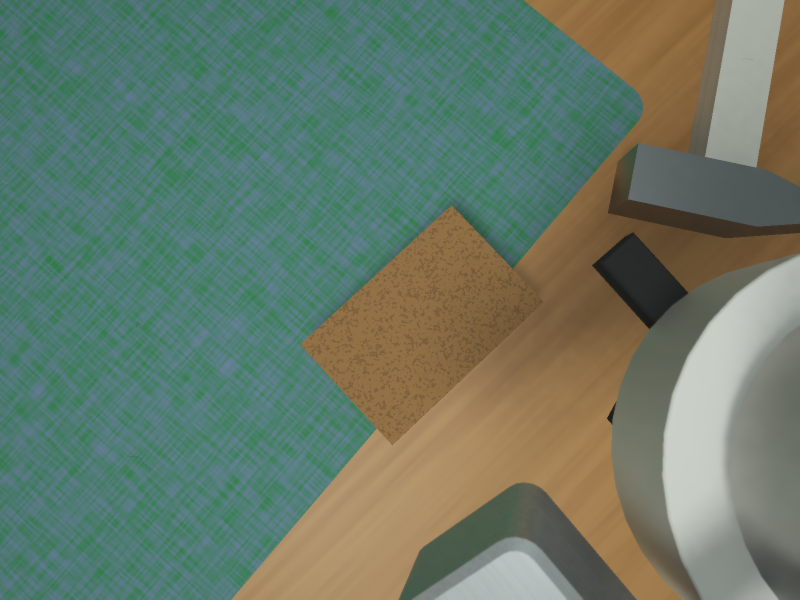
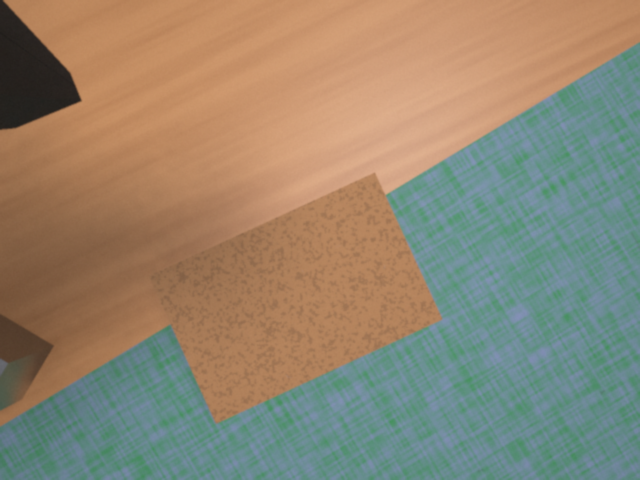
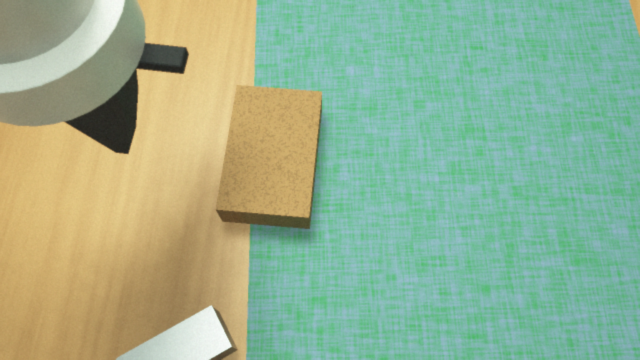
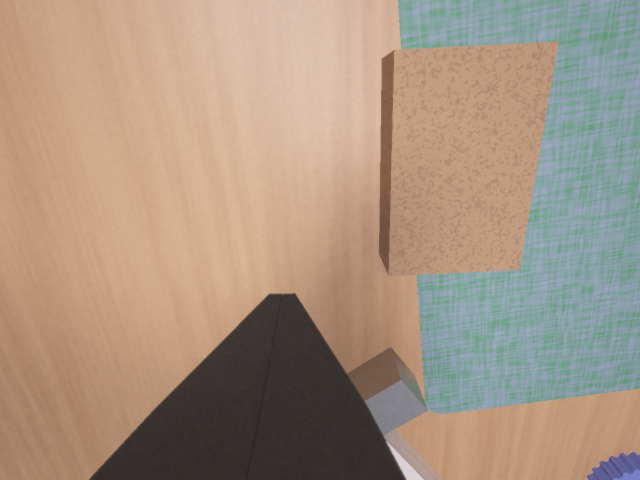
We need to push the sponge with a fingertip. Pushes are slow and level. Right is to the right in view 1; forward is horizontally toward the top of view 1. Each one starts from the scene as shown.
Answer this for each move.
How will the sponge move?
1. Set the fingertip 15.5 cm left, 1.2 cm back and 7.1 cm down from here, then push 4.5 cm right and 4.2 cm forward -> It slides, and turns clockwise by about 10° (seen from above).
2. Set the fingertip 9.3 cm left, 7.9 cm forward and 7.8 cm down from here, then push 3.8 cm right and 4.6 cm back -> It slides, and turns clockwise by about 20° (seen from above).
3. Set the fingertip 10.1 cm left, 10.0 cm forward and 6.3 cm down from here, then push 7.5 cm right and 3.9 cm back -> It slides, and turns clockwise by about 35° (seen from above).
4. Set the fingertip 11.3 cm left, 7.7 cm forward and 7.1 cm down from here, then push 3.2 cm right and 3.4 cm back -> It slides along with almost no turn.
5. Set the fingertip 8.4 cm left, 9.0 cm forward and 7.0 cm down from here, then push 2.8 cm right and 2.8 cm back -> It slides, and turns clockwise by about 20° (seen from above).
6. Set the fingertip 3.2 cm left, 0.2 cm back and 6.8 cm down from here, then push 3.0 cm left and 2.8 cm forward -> It slides along with almost no turn.
